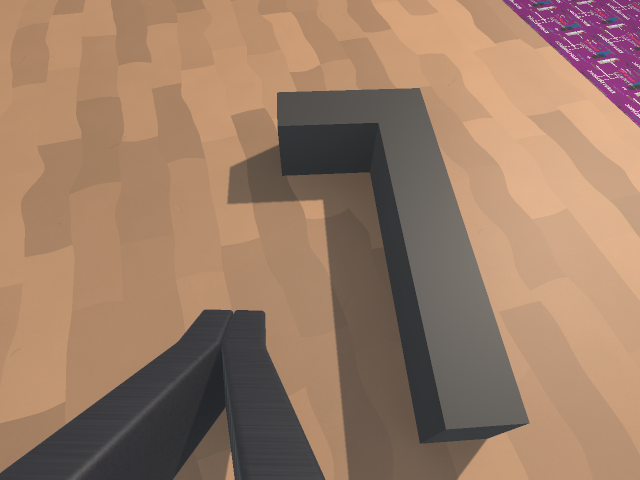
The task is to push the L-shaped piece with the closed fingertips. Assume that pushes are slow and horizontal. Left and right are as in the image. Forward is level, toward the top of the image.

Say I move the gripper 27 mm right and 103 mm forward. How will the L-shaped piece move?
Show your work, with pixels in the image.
The push goes from (235, 342) to (326, 109).
In the image, it goes mostly up.
The center of mass is at (394, 208).
The push's line passes left of the center of mass.
Pushing up, left of the center of mass, turns it clockwise.
Answer: It slides, and turns clockwise by about 20° (seen from above).
